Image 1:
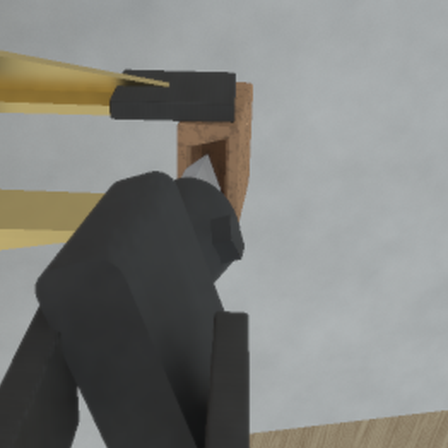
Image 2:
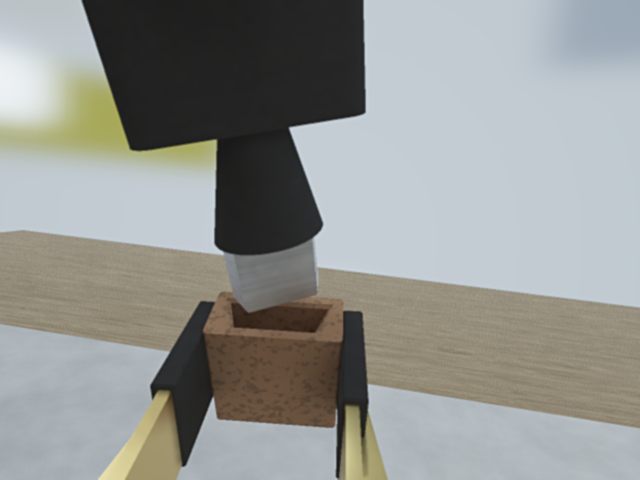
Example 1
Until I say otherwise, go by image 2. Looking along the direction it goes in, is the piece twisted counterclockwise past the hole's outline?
Yes.
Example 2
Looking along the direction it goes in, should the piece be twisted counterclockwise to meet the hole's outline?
No.
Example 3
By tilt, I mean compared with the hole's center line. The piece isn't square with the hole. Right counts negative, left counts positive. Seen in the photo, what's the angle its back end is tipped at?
6°
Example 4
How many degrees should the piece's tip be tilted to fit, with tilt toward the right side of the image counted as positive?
-6°
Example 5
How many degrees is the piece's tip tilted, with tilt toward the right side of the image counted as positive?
6°
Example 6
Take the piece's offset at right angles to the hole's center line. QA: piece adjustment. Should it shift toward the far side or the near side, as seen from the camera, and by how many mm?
Near side, 1.7 mm
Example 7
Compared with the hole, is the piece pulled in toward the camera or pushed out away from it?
Pushed out
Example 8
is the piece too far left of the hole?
no
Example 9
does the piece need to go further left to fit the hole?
yes
